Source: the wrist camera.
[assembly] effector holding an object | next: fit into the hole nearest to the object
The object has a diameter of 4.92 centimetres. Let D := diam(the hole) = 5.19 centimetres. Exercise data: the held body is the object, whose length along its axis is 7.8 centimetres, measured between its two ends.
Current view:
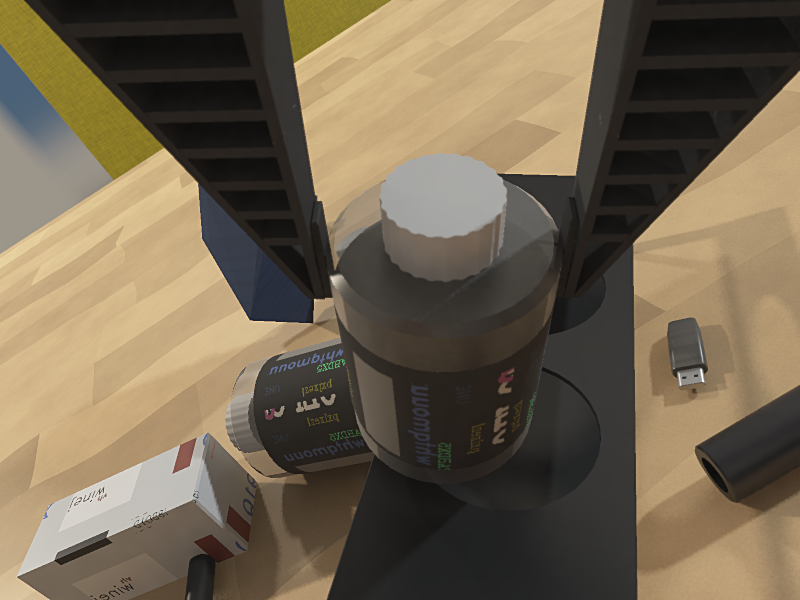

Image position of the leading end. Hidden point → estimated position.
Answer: [443, 404]
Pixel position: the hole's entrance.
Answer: [504, 427]
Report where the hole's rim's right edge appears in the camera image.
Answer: [599, 423]
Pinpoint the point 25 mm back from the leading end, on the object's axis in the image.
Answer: [443, 352]
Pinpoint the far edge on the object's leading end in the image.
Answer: [441, 340]
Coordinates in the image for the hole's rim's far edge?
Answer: [497, 360]
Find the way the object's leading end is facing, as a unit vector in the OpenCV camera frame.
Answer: [0.05, 0.64, 0.76]
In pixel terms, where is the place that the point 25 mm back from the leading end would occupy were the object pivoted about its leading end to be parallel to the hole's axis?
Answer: [436, 341]
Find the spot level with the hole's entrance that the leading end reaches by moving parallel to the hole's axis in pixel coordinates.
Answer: [444, 418]
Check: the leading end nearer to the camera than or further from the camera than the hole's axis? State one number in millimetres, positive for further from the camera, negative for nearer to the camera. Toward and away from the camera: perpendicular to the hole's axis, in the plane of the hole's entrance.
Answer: 4
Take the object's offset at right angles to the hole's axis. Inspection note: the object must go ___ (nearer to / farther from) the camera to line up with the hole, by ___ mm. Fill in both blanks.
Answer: Nearer to, 4 mm
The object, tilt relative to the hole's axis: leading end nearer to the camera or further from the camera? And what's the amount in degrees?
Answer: 9 degrees further
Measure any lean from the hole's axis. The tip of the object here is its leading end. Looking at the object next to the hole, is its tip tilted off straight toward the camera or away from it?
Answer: Its tip is tilted off away from the camera.
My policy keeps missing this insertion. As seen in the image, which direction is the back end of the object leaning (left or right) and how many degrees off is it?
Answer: Right, 4 degrees
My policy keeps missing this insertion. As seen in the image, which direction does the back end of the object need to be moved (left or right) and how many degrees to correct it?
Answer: Left, 4 degrees
